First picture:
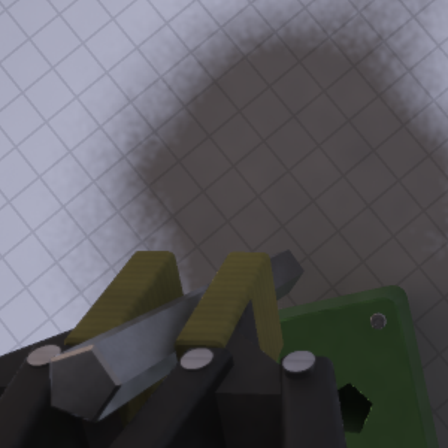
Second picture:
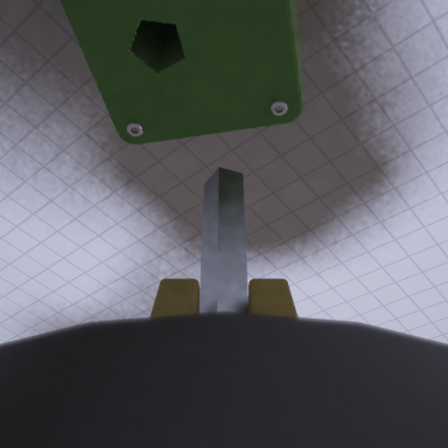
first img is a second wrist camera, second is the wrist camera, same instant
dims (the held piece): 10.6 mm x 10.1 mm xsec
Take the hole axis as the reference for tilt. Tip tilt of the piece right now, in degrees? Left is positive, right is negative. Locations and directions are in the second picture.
+3.3°

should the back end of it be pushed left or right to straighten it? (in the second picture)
left

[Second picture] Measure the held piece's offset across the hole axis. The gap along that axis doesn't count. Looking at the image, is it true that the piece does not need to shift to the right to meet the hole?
Yes

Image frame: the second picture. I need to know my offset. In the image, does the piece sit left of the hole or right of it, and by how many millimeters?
Right of it, 22 mm

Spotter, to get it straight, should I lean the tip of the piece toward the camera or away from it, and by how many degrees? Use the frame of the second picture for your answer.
Toward the camera, 5.7°

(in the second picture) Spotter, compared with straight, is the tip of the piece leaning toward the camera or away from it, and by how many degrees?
Away from the camera, 5.7°

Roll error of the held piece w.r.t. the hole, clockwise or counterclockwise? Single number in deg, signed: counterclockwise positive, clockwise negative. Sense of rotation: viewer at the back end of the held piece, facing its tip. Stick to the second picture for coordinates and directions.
-12.3

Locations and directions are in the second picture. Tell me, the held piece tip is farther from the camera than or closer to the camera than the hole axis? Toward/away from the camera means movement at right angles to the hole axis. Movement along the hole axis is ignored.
Farther

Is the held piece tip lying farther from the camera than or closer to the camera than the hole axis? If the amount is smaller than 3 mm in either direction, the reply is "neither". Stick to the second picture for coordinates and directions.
Farther
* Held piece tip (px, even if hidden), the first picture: (282, 270)
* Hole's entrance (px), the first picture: (346, 409)
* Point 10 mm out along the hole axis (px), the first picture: (340, 420)
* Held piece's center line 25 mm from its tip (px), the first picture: (248, 289)
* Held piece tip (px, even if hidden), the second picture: (225, 182)
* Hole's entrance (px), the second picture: (157, 45)
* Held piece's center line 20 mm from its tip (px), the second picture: (225, 232)
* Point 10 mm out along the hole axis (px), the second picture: (150, 69)
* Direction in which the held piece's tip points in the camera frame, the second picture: [0.00, -0.71, 0.71]
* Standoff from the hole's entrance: 5 mm
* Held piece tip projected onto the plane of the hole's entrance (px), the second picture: (226, 171)
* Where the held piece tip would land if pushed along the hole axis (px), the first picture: (286, 269)

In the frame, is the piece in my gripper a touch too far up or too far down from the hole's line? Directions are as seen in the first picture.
up

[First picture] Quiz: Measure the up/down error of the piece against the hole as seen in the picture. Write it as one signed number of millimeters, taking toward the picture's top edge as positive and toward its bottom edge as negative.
+35 mm
